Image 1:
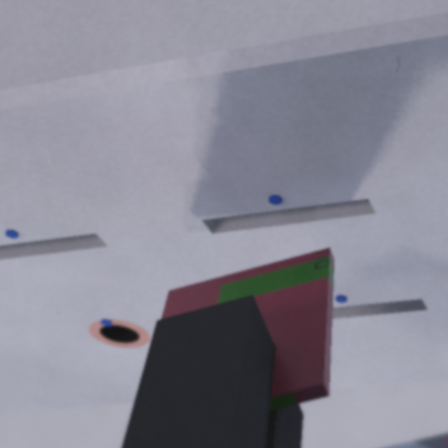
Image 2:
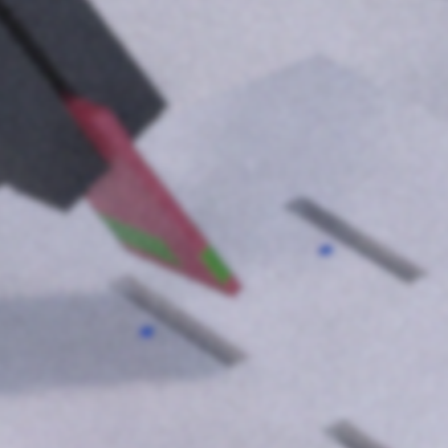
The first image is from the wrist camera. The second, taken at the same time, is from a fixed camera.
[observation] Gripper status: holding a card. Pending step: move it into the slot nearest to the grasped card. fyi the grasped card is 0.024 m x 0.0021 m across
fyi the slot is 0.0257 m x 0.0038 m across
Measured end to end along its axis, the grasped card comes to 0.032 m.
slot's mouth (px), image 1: [287, 216]
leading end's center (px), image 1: [251, 274]
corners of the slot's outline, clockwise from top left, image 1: [201, 219], [368, 198], [376, 213], [212, 233]
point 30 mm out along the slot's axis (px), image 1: [265, 406]
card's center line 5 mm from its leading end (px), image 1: [248, 293]
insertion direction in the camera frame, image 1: [0.06, -0.89, 0.46]
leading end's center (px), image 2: [184, 270]
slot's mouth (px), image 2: [177, 319]
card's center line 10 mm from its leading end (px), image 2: [142, 216]
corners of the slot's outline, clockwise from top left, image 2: [104, 283], [128, 273], [252, 357], [228, 368]
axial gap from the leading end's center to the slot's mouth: 9.9 mm
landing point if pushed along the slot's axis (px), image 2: [189, 336]
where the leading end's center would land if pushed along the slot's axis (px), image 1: [258, 215]
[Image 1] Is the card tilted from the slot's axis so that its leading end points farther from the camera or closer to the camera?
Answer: farther
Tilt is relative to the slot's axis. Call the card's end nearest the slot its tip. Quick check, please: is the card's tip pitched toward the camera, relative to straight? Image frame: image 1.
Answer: No
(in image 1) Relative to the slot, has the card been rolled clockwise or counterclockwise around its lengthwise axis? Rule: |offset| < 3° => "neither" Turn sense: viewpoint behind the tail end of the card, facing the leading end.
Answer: neither
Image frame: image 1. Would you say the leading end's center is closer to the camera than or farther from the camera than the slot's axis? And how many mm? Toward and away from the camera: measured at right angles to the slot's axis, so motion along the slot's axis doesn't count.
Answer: 0.7 mm farther
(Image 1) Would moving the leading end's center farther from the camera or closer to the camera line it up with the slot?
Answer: closer
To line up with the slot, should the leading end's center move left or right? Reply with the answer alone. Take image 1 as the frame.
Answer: right
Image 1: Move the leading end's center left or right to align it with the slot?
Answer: right
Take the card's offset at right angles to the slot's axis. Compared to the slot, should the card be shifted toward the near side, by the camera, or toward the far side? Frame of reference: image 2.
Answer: Toward the far side, 4.0 mm.
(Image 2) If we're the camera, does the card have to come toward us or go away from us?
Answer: away from us
